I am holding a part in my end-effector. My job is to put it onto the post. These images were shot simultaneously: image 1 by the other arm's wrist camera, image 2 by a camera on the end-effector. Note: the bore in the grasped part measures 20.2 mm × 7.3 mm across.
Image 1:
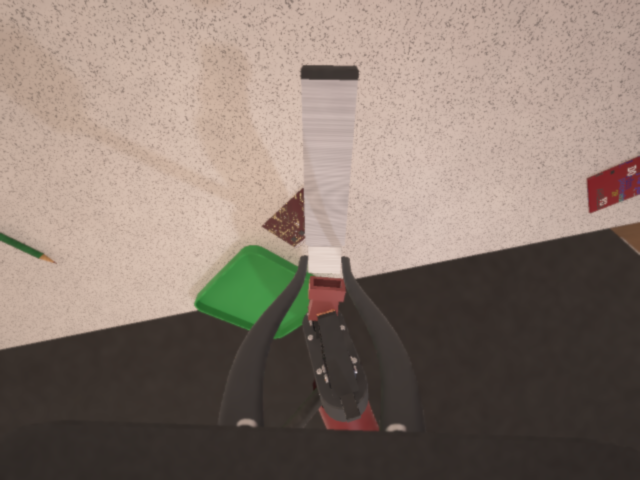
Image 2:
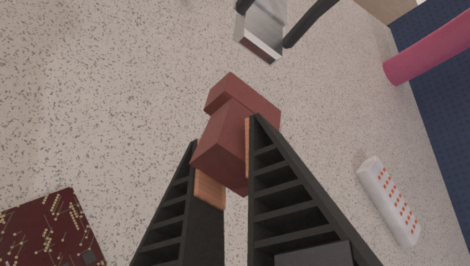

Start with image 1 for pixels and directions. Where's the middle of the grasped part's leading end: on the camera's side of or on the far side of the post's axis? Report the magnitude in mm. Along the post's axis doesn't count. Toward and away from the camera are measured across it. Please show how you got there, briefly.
Image 1: leading end at [327, 283], post at [324, 271]
Image 2: leading end at [245, 100], post at [257, 51]
Let g be the gap along the axis, d the offset away from image 1's camera, and s the offset to the right in image 1
s ≈ 2.5 mm
In image 1 it looks 8.5 mm out along the axis: 0.72 g - 0.7 d + 0.01 s = 8.5
In image 2 it looks 18.3 mm out along the axis: 0.59 g + 0.65 d + 0.48 s = 18.3
Solving: g = 19.8 mm, d = 8.3 mm
=> far side, 8.3 mm
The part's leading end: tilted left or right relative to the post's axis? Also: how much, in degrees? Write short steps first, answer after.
Leading end at [327, 283]
30 mm back along its center line: [323, 310]
If it were straight, that would be at [326, 310]
The difference has a component of 3.4 px left
At about 1.29 px/mm, that's 3.4 / 1.29 = 2.6 mm
Its back end leans asin(2.6 / 30) = 5° that way, so its leading end points right
=> right, 5 degrees
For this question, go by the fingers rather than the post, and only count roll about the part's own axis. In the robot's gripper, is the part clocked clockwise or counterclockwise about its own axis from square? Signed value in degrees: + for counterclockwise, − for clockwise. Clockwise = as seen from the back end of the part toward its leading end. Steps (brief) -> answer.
Across its leading end, its midline runs from [309, 281] to [345, 284]
Square in the fingers, that would run from [310, 285] to [344, 281]
So it's rolled about 15° counterclockwise
=> 15
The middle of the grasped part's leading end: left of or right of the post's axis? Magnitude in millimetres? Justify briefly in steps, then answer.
Leading end at [327, 283], post at [324, 271]
Gap along the axis ≈ 19.9 mm
Pushed straight on, it lands at [328, 262]
Its miss has a component of 3.8 px right
Scale that way ≈ 1.51 px/mm
Offset = 3.8 / 1.51 = 2.5 mm
=> right, 2.5 mm
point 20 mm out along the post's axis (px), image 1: [323, 291]
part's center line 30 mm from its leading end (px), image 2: [233, 161]
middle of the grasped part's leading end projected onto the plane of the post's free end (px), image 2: [249, 67]
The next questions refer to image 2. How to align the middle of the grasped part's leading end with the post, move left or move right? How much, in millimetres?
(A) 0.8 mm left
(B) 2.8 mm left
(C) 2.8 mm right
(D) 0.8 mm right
C
